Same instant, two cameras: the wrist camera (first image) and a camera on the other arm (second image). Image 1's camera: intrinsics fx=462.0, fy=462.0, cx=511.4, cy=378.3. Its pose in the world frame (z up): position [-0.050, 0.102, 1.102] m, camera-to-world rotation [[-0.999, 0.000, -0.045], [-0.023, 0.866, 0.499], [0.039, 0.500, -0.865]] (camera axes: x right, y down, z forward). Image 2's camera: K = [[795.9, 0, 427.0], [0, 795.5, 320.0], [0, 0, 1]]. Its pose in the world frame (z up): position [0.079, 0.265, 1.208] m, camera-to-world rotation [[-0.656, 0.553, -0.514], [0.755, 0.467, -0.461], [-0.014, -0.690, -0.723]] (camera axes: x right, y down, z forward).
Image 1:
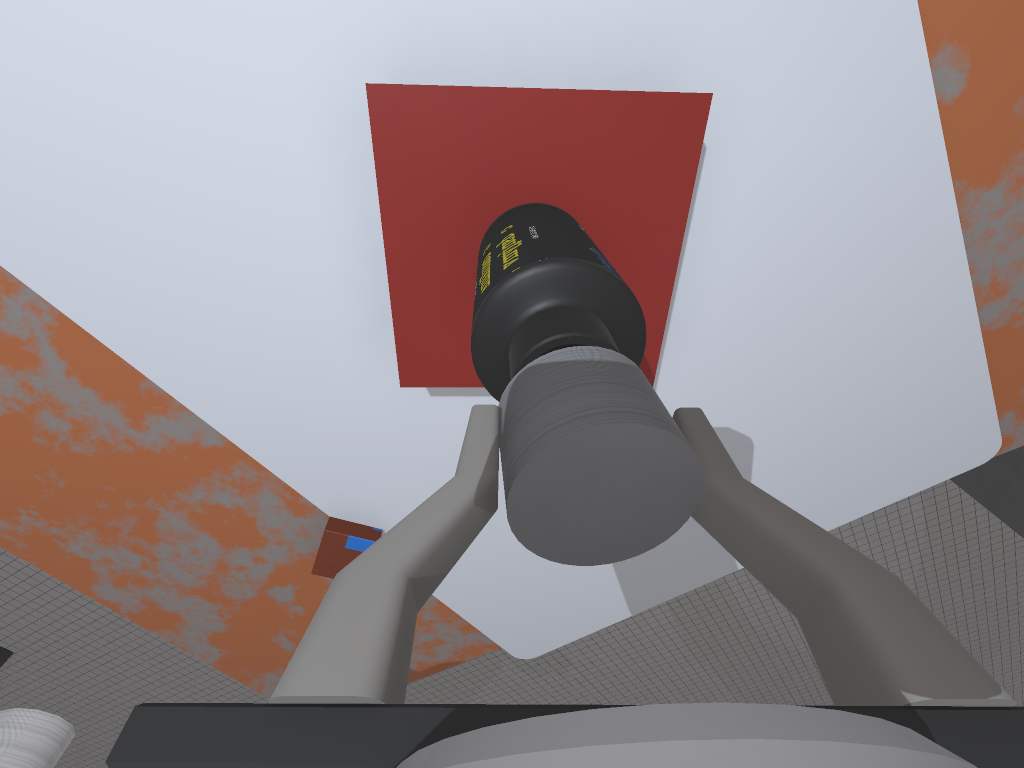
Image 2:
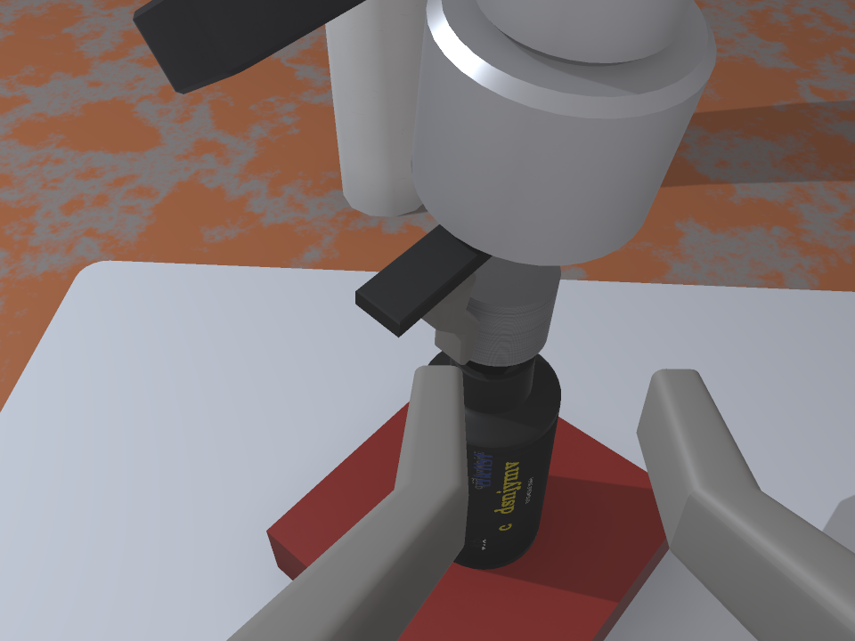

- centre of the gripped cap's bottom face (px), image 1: (574, 414)
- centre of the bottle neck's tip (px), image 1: (570, 387)
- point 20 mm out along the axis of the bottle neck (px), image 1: (584, 436)
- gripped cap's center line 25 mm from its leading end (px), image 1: (603, 495)
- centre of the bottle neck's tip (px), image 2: (493, 347)
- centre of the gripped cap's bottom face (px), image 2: (494, 326)
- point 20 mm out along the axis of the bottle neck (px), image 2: (495, 306)
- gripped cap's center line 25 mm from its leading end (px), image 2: (502, 270)
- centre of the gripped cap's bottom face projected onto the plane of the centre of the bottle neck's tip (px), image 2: (492, 349)
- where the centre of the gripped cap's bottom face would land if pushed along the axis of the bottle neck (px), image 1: (567, 388)

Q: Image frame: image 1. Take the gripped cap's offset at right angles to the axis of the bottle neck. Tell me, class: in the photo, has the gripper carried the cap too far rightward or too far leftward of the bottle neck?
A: It has carried it too far leftward.

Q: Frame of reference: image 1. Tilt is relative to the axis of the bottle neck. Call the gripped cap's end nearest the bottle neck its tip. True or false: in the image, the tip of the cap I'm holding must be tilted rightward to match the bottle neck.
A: True

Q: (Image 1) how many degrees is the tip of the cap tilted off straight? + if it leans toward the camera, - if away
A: +3°

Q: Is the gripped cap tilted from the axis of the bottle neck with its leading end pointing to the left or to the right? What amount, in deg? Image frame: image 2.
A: left, 3°

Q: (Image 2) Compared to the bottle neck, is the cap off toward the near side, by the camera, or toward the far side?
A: Toward the near side, 0.7 mm.
